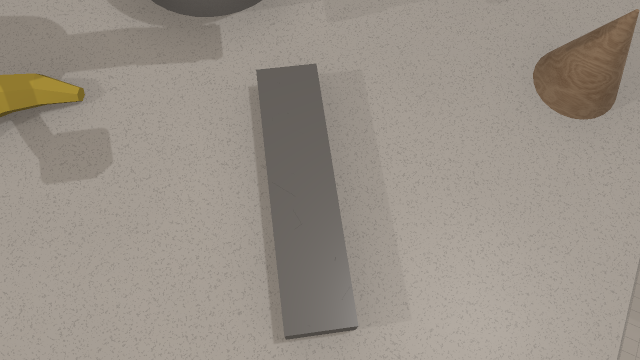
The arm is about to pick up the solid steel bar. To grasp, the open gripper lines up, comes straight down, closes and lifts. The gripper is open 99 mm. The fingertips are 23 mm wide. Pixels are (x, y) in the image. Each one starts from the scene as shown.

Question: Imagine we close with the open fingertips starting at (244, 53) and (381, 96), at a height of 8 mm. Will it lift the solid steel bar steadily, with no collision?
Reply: No

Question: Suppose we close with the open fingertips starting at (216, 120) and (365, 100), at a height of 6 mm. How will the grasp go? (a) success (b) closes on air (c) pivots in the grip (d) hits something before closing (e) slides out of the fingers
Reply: c

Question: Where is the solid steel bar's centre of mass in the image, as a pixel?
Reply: (302, 190)
